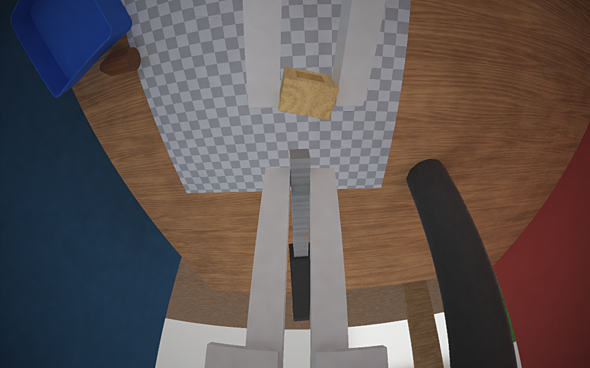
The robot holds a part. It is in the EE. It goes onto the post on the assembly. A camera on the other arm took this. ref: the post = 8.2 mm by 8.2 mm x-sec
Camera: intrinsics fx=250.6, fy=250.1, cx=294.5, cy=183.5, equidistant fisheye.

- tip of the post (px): (299, 153)
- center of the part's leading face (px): (302, 106)
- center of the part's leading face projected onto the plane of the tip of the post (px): (303, 152)
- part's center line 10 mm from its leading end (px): (308, 82)
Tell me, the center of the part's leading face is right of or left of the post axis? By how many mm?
right, 1 mm
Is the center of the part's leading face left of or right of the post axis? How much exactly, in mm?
right, 1 mm
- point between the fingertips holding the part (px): (305, 101)
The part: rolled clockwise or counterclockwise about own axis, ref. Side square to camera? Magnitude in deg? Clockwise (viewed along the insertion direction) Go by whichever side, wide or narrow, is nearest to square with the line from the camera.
counterclockwise, 8°
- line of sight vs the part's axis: 70°
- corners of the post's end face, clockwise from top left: (289, 149), (308, 148), (310, 158), (290, 159)
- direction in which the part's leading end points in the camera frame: [-0.20, 0.77, 0.61]
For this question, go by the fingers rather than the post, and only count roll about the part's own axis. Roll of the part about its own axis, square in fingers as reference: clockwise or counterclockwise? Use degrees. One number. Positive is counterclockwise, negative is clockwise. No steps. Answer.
-6
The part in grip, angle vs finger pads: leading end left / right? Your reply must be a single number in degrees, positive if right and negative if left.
-10
